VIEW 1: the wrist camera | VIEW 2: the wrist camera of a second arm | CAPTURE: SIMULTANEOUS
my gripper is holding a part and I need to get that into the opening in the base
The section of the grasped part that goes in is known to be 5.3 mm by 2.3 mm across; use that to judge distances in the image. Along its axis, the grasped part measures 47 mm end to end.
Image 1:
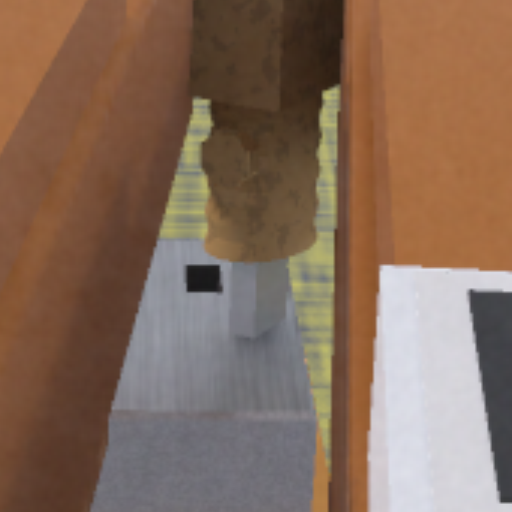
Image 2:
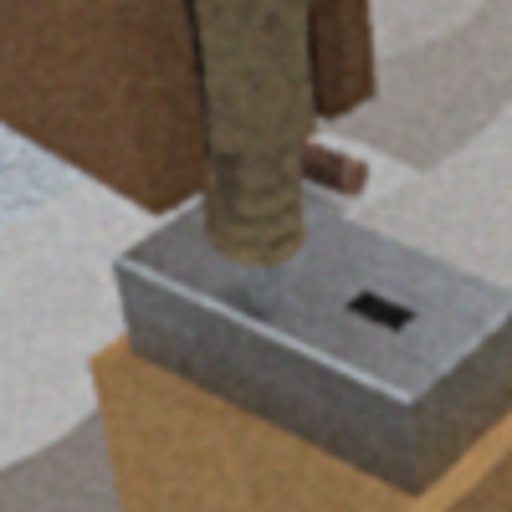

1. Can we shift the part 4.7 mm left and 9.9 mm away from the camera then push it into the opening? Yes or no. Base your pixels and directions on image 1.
No. Tilt the part's upper end 3° toward the camera, pivoting on its leading end. Roll it 32° counterclockwise, as seen from its upper end. Then make that move, and slide it straight in.
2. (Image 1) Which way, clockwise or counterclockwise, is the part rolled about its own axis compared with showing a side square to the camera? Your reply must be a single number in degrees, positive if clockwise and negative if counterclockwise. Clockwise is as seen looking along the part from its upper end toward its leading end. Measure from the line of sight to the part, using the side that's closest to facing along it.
28
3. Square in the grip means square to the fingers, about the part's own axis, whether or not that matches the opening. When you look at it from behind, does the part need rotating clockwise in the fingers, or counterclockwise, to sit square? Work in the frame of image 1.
counterclockwise
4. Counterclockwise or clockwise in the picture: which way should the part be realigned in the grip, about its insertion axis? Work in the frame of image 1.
counterclockwise
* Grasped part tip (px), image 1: (257, 326)
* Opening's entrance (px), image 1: (203, 278)
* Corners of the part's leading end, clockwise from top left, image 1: (228, 333), (261, 312), (286, 318), (254, 339)
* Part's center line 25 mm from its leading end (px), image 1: (270, 20)
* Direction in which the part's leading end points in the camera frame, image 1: [-0.05, 0.99, 0.12]
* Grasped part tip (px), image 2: (260, 290)
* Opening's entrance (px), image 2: (380, 310)
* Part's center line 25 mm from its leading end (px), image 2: (240, 48)
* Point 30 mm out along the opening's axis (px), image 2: (354, 10)
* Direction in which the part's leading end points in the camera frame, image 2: [-0.08, 0.79, 0.60]
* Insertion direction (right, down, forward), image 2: [-0.03, 0.80, 0.59]
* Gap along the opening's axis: 0.3 mm
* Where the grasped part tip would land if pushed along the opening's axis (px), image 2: (260, 293)
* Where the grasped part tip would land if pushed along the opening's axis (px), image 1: (257, 329)
